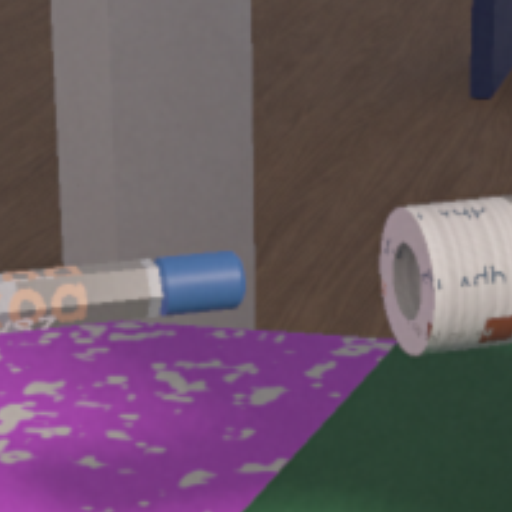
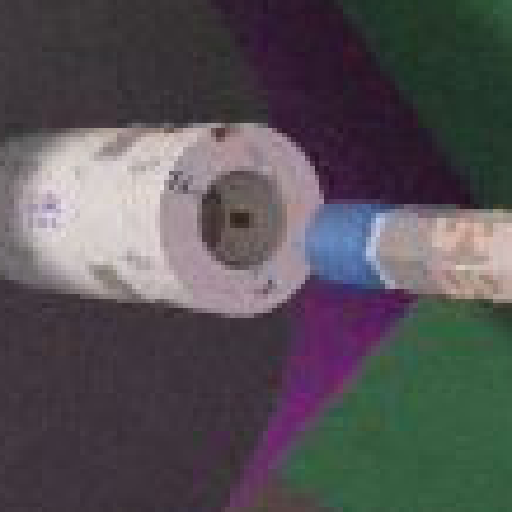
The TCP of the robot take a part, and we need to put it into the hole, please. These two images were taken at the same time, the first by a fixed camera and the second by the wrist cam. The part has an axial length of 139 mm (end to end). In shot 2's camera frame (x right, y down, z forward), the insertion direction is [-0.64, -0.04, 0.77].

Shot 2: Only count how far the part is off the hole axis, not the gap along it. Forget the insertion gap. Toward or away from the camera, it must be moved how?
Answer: Away from the camera
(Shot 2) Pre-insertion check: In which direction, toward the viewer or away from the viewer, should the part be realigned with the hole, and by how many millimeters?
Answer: Away from the viewer, 4 mm
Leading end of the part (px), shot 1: (238, 279)
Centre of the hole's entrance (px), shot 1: (406, 281)
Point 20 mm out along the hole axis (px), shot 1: (291, 295)
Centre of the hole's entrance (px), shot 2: (243, 219)
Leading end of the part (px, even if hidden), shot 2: (335, 241)
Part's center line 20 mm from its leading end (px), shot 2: (431, 249)
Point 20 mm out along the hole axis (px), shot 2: (323, 223)
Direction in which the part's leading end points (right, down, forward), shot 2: [-0.63, -0.05, 0.77]
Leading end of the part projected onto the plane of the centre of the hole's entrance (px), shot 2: (215, 234)
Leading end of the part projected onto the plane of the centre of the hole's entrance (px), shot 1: (410, 259)
